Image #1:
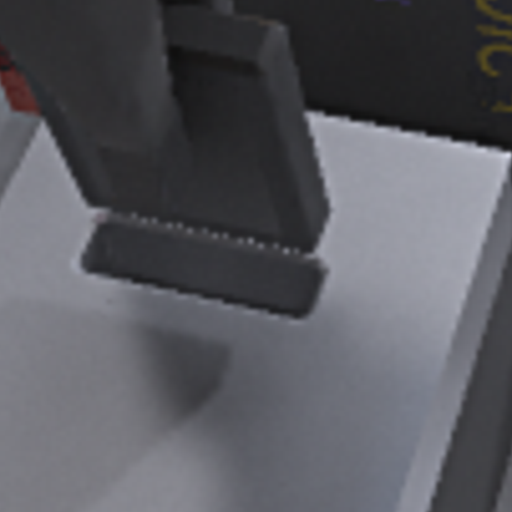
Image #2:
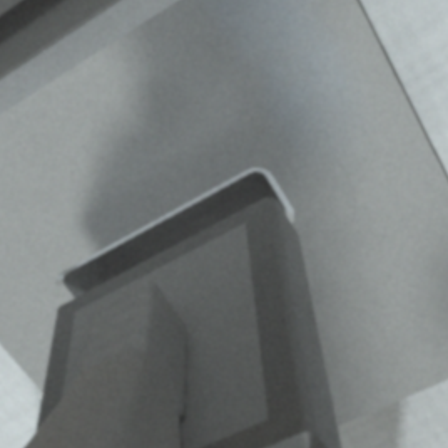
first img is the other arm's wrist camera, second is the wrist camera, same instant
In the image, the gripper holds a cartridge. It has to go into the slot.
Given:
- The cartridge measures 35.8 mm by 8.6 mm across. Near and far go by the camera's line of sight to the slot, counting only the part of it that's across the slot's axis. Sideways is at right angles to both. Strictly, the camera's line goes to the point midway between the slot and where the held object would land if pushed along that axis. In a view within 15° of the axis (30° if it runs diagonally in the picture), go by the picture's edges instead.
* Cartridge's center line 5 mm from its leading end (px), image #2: (173, 291)
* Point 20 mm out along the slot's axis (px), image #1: (175, 190)
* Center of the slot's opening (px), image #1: (199, 265)
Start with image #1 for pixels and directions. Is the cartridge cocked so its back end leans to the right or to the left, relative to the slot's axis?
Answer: Left
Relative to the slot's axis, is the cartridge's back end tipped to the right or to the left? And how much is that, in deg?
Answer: Left, 2°
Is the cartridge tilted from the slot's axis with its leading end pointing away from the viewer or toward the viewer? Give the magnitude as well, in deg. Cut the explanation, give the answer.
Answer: Away, 3°
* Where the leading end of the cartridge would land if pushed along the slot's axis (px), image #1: (222, 253)
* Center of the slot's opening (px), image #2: (171, 251)
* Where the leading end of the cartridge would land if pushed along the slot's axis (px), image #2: (176, 230)
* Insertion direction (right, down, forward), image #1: [0.01, 0.58, 0.81]
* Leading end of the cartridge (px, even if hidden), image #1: (209, 210)
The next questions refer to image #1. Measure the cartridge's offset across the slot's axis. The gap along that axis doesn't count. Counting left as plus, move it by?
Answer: 3.8 mm
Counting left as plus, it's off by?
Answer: -3.8 mm
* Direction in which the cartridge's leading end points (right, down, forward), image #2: [0.03, -0.60, 0.80]
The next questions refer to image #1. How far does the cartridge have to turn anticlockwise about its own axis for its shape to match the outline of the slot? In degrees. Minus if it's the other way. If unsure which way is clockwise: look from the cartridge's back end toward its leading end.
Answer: 0
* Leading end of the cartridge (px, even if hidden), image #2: (174, 270)
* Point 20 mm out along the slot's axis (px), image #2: (166, 324)
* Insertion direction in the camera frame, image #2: [0.06, -0.56, 0.83]
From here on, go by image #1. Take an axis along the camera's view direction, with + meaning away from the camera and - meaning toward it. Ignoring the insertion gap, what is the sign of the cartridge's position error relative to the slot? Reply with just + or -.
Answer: +
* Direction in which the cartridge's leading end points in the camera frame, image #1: [0.03, 0.53, 0.85]
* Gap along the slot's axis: 11.9 mm
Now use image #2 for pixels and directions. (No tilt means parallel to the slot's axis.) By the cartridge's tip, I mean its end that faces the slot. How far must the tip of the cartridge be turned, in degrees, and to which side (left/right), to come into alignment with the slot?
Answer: 2 degrees, right
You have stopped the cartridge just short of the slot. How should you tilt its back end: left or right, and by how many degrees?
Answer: Left, 2°
